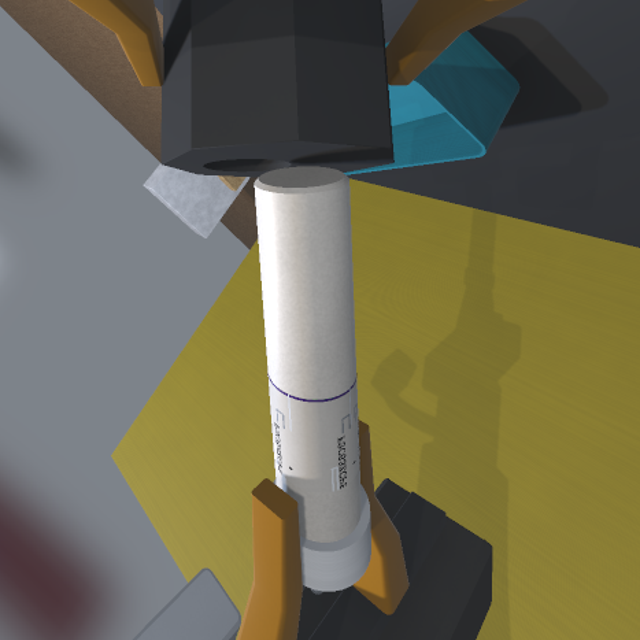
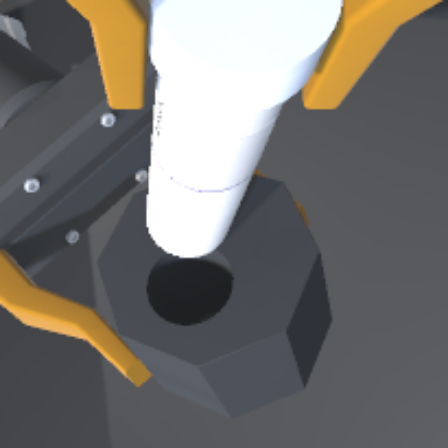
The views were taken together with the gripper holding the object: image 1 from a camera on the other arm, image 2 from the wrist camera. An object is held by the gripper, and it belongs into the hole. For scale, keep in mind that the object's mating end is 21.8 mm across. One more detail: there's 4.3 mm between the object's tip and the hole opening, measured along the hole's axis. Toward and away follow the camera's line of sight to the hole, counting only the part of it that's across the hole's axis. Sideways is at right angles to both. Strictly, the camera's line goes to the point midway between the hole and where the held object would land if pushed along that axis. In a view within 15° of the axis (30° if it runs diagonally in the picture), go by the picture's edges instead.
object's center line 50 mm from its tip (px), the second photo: [207, 140]
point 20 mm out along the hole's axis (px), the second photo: [169, 247]
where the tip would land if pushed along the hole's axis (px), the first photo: [300, 158]
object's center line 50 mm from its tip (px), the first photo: [311, 369]
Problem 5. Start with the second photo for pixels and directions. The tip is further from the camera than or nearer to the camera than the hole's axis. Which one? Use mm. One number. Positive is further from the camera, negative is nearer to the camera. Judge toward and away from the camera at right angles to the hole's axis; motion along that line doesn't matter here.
15
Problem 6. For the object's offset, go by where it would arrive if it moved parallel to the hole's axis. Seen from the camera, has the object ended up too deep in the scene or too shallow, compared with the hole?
Too deep
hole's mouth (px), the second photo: [189, 283]
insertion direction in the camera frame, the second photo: [0.27, 0.51, 0.82]
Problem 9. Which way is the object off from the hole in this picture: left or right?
right
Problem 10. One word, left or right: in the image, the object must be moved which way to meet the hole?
left
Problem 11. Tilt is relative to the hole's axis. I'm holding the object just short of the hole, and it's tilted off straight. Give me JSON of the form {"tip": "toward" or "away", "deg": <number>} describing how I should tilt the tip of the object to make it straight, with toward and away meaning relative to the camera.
{"tip": "toward", "deg": 18}
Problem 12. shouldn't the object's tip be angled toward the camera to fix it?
yes
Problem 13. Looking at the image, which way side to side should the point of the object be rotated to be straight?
Right
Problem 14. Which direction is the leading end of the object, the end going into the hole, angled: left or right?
left
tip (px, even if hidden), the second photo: [187, 218]
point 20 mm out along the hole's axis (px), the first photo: [248, 244]
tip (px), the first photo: [300, 176]
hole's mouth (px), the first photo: [246, 165]
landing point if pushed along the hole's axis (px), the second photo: [191, 226]
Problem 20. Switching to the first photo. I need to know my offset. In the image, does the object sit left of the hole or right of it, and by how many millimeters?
Right of it, 13 mm
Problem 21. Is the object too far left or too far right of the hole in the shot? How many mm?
Right, 13 mm
